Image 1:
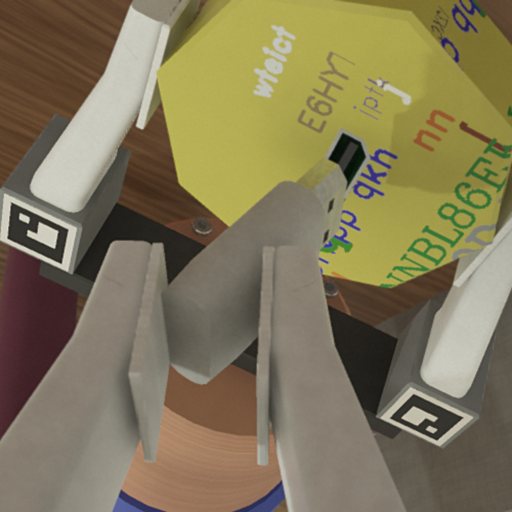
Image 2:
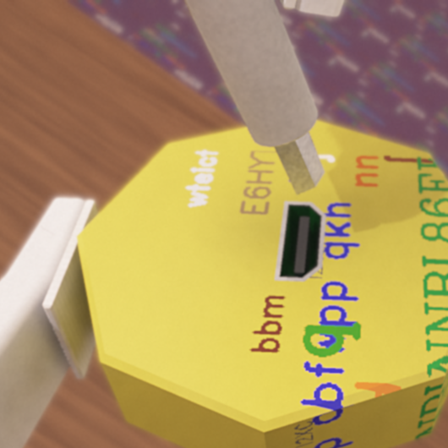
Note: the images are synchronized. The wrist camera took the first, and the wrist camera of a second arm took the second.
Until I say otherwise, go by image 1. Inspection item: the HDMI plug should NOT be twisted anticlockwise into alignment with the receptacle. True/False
True
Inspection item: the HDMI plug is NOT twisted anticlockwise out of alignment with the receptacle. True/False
False
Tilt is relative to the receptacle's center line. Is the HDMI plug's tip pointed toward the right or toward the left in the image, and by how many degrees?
Toward the right, 18°
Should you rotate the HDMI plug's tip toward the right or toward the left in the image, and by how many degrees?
Toward the left, 18°
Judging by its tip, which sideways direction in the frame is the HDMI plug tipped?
Right
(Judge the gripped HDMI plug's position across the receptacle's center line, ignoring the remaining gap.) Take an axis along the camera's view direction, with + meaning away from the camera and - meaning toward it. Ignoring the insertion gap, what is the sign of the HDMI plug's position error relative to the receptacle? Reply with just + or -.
-
